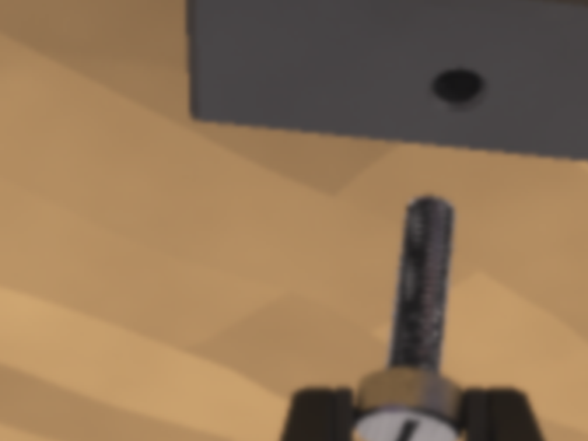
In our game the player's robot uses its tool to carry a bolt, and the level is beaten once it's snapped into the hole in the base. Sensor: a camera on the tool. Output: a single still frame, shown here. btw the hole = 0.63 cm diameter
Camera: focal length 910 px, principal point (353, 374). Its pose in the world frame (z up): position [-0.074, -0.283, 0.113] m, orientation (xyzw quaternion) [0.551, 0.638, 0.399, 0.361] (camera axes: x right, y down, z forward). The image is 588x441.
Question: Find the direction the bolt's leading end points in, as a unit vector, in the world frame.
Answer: [0.02, 0.11, -0.99]

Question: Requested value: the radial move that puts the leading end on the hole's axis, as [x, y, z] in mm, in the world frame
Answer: [1.4, 4.0, 0.0]

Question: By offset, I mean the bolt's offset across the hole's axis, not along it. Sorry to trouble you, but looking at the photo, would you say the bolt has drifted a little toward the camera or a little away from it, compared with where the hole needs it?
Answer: toward

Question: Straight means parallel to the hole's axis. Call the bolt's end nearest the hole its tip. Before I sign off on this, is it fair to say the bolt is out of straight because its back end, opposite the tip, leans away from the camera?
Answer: No

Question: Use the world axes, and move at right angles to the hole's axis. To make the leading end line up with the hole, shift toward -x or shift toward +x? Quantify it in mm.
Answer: +x, 1.4 mm

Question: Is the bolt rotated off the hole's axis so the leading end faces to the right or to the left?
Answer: right

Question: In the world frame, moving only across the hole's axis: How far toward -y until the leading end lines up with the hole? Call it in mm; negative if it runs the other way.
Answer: -4.0

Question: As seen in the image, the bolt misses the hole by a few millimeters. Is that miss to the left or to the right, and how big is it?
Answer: To the left, 3.6 mm

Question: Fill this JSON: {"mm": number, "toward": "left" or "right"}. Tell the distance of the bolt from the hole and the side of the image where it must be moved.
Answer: {"mm": 3.6, "toward": "right"}

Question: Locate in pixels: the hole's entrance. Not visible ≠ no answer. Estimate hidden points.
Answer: (457, 91)

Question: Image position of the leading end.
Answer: (431, 209)

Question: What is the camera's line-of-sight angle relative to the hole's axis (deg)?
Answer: 48°

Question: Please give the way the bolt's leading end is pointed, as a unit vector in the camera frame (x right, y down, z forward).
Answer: [0.13, -0.88, 0.45]

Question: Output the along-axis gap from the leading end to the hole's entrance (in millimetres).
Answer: 19.6 mm

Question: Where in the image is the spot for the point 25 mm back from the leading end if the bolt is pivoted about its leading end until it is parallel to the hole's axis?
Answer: (434, 406)

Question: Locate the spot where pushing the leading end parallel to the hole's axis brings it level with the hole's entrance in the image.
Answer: (428, 80)

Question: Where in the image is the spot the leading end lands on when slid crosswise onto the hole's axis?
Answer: (461, 219)
